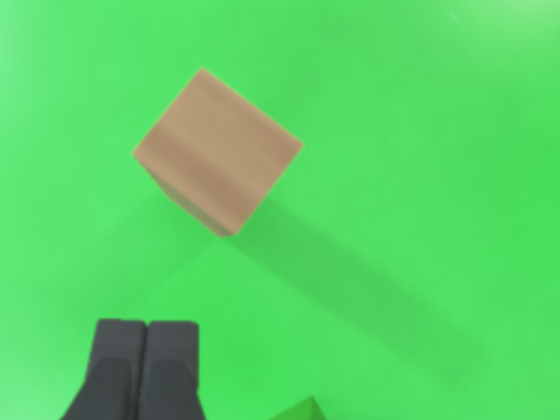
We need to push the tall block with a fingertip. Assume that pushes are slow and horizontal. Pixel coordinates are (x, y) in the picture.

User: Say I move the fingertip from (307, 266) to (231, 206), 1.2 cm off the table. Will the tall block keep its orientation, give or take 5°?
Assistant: Yes
